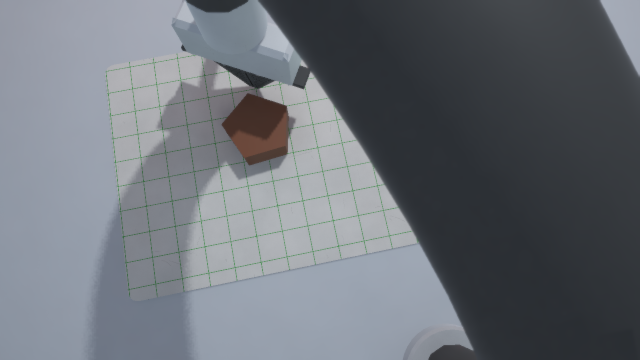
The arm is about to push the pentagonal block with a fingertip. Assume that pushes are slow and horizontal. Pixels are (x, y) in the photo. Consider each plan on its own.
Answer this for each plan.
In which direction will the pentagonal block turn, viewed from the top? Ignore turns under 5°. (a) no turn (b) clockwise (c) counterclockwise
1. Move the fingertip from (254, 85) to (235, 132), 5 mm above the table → c
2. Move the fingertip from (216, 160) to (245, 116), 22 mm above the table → b
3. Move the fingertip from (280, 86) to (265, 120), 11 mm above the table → a
